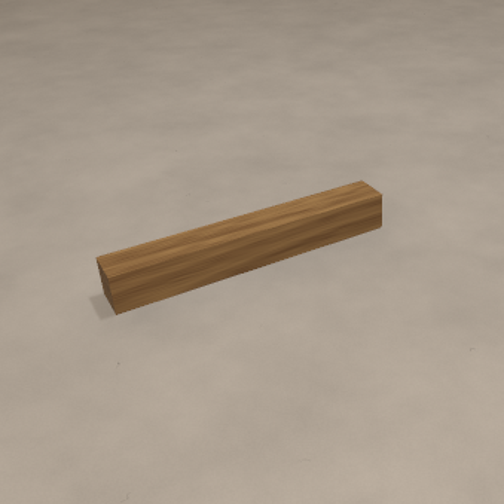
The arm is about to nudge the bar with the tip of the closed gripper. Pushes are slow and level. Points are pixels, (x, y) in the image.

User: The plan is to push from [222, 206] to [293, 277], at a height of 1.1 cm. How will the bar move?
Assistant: It slides, and turns clockwise by about 40° (seen from above).
